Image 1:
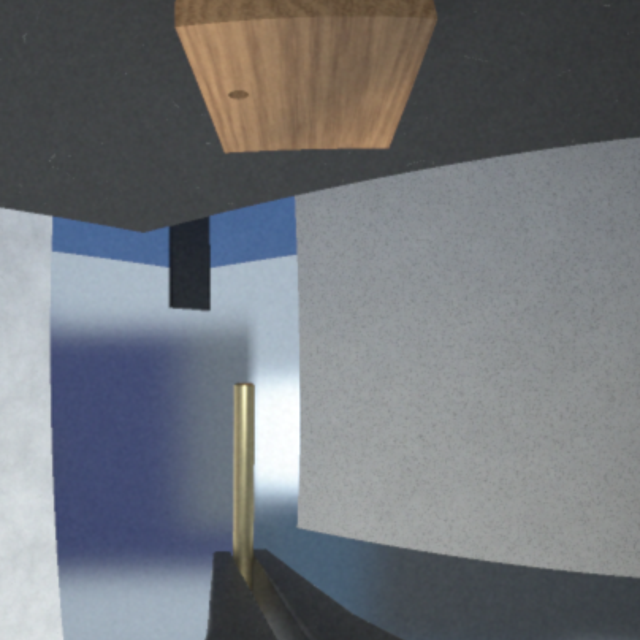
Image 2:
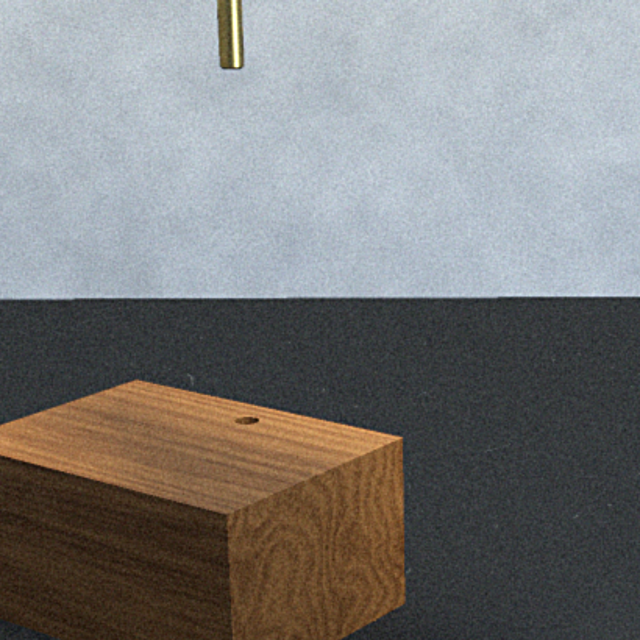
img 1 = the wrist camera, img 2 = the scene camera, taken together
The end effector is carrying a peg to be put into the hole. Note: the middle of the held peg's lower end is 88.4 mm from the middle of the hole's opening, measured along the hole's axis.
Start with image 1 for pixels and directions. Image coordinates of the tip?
(244, 382)
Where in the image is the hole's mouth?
(238, 94)
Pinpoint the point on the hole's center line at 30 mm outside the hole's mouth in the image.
(241, 184)
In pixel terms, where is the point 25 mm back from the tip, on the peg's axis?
(244, 469)
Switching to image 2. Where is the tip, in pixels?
(232, 68)
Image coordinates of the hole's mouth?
(246, 420)
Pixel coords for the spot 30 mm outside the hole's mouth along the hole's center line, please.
(241, 305)
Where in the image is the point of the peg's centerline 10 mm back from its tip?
(230, 26)
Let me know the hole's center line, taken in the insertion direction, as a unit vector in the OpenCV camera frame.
[0.01, 0.95, 0.30]
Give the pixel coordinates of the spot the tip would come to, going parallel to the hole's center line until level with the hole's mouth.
(247, 420)
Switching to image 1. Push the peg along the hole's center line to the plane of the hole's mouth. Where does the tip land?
(238, 94)
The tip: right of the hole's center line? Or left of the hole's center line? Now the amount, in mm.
0.1 mm left
